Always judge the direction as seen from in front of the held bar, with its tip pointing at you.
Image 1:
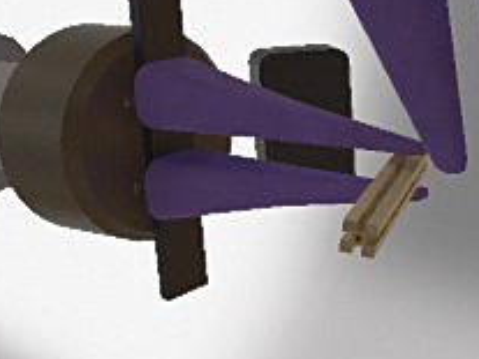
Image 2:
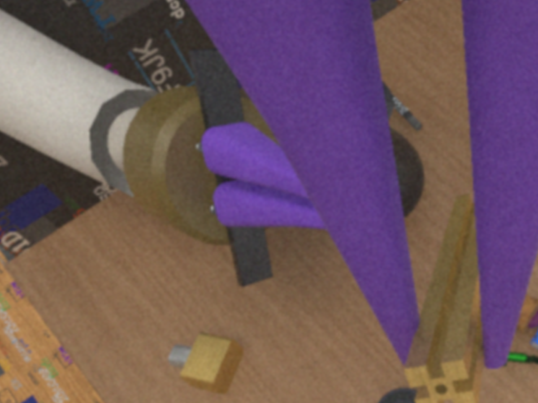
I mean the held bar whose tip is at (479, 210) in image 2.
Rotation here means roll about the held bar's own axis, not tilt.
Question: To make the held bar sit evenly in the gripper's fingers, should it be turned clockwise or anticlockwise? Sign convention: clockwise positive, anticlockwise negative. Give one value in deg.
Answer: -12
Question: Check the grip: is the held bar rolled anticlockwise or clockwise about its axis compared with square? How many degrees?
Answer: 12° clockwise
